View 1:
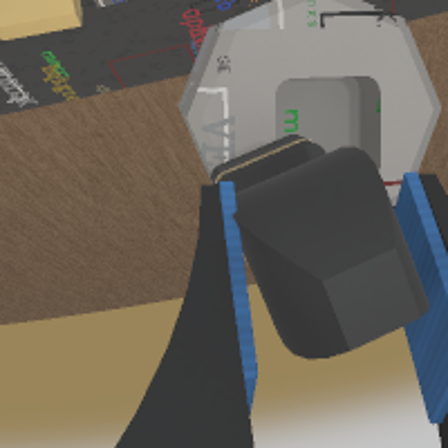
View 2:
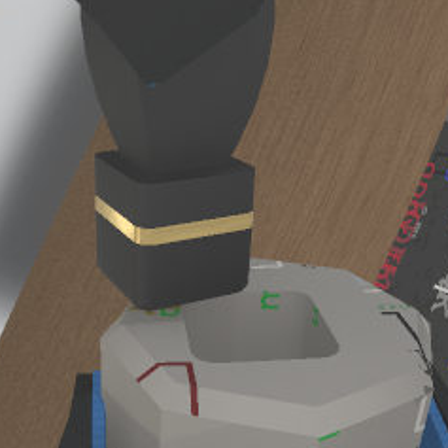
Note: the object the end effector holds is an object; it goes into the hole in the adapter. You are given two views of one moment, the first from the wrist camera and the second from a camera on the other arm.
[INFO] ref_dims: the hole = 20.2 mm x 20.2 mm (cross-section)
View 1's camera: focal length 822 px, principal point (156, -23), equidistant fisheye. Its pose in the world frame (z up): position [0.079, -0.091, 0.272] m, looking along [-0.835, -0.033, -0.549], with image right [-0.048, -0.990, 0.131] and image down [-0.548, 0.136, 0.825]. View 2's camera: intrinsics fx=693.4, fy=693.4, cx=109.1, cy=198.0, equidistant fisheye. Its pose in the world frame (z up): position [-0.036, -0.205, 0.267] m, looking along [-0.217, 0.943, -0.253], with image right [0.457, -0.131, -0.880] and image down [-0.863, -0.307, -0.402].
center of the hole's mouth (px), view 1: (329, 131)
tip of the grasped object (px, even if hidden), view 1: (271, 194)
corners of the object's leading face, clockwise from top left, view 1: (209, 170), (297, 132), (331, 217), (245, 255)
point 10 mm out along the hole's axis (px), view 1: (341, 136)
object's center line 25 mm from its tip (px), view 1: (297, 221)
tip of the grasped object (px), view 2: (170, 278)
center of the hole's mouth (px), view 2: (256, 323)
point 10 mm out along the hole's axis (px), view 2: (261, 257)
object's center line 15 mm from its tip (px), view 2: (172, 183)
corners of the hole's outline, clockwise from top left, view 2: (177, 293), (306, 289), (345, 356), (193, 363)
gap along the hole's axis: 2 mm
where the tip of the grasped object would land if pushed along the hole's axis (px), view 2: (170, 290)
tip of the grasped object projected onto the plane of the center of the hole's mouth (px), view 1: (269, 192)

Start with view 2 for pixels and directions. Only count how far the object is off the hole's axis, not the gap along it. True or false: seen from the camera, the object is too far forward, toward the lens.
False

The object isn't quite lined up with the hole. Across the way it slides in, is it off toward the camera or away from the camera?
away

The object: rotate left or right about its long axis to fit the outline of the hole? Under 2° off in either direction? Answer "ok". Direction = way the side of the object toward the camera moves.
left

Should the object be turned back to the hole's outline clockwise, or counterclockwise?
clockwise

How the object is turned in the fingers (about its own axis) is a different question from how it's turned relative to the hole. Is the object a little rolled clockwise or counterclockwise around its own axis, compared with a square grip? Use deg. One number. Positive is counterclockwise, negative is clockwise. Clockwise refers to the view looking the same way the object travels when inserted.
21

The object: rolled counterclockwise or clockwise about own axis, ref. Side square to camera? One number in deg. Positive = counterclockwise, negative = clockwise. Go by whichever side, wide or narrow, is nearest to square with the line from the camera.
27

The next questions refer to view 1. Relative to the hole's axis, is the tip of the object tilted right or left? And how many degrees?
0°
